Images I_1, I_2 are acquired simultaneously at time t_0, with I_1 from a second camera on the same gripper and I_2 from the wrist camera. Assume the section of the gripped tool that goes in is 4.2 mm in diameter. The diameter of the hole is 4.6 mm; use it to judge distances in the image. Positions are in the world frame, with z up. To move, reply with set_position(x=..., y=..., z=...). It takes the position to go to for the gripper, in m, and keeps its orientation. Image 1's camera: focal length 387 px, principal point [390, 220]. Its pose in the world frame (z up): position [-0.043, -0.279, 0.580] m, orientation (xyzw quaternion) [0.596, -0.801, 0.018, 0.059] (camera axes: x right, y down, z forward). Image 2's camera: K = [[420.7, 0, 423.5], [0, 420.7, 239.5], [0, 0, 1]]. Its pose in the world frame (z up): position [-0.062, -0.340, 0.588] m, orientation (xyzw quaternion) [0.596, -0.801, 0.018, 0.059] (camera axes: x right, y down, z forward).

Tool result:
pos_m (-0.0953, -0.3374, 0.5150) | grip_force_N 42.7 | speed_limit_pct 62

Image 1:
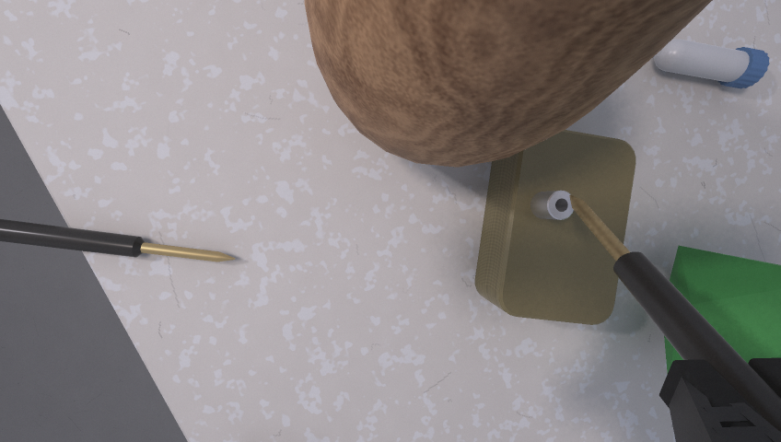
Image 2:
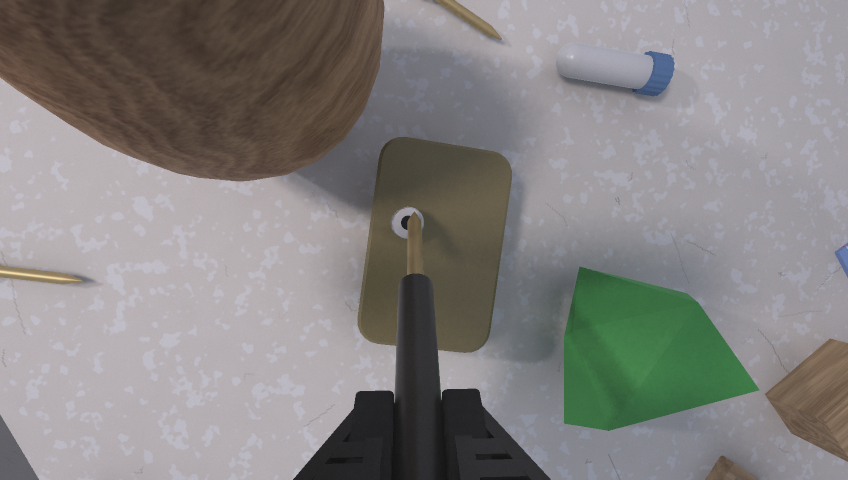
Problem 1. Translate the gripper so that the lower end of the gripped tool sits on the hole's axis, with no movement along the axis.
set_position(x=-0.0979, y=-0.3348, z=0.5150)
